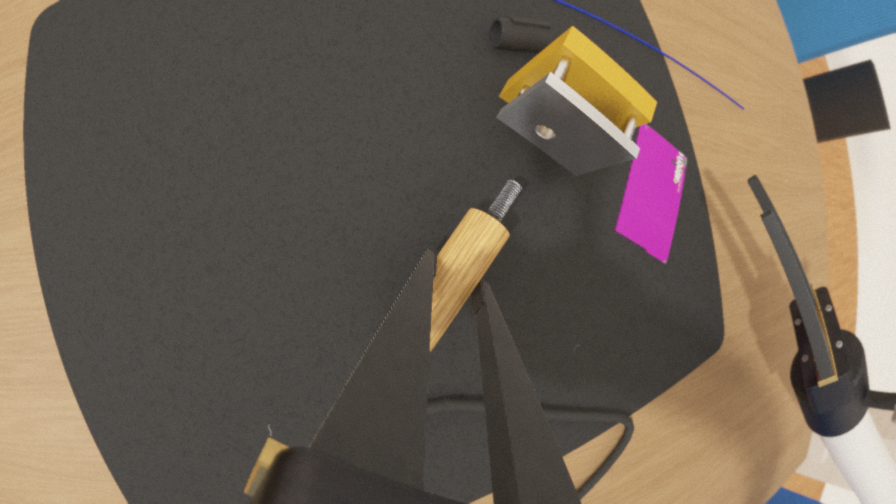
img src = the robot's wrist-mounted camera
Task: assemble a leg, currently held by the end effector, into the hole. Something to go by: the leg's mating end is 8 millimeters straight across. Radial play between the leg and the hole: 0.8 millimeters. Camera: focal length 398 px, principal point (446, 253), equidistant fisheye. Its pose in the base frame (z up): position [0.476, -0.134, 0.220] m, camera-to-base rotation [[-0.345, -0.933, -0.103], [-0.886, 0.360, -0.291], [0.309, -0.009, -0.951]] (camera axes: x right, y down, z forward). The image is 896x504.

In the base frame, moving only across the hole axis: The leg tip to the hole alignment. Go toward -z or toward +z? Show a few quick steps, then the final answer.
Move to the right ≈ 1.9 mm, along [-0.72, -0.60, 0.35]
Move away from the viewer ≈ -7.0 mm, along [-0.27, -0.22, -0.94]
z: 1.9 × 0.35 + -7.0 × -0.94 = 7.2 mm
=> +z

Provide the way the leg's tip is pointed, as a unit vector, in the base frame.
[0.55, -0.83, 0.04]

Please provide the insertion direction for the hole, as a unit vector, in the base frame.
[0.64, -0.77, 0.00]

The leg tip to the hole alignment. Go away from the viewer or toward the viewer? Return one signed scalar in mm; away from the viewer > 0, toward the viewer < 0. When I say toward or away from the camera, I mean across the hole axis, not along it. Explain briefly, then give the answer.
Tip at (515, 184), hole at (545, 132)
Gap along the axis ≈ 29.0 mm
Pushed straight in, it lands at (538, 137)
Its miss has a component of 7.1 px away from the viewer
Scale that way ≈ 1.02 px/mm
Offset = 7.1 / 1.02 = 7.0 mm
=> -7.0

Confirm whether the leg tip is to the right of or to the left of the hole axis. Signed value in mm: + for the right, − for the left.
-1.9

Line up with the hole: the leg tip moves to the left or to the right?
right

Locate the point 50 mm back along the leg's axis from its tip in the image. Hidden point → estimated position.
(455, 272)

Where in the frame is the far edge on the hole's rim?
(542, 137)

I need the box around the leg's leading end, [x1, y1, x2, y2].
[508, 179, 522, 189]

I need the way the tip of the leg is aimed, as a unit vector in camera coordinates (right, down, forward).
[0.56, -0.81, 0.14]

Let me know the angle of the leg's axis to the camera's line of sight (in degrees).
68°

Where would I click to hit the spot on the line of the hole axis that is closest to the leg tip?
(521, 181)

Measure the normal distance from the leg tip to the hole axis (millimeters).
7.3 mm
